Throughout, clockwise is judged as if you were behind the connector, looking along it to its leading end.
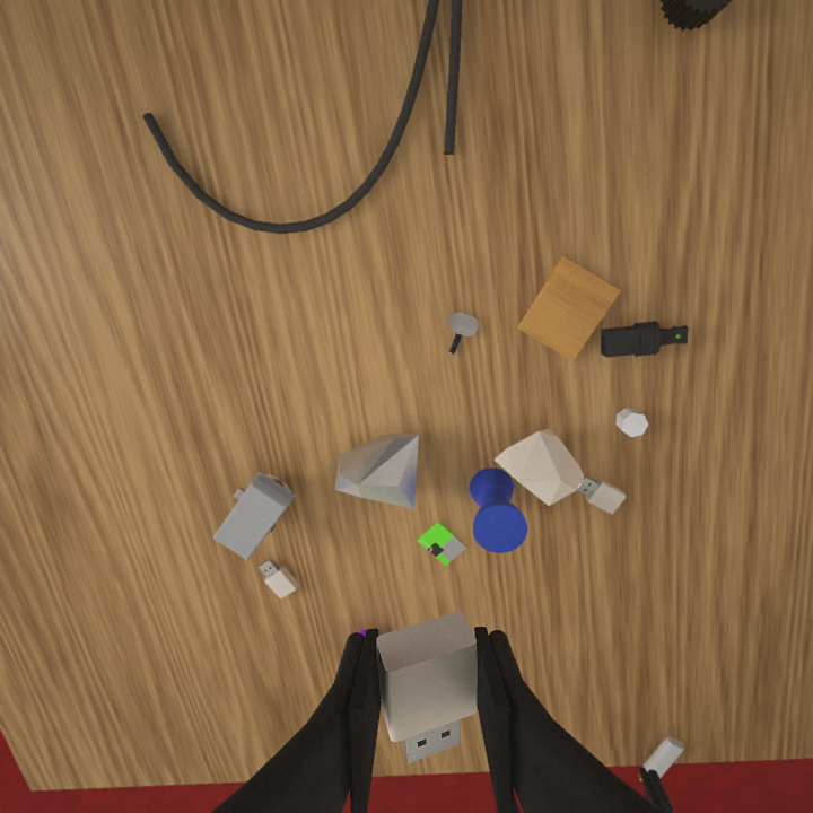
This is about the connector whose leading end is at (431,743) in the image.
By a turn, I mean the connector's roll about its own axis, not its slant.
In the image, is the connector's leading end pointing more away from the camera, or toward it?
Away
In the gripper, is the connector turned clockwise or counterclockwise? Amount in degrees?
18 degrees counterclockwise
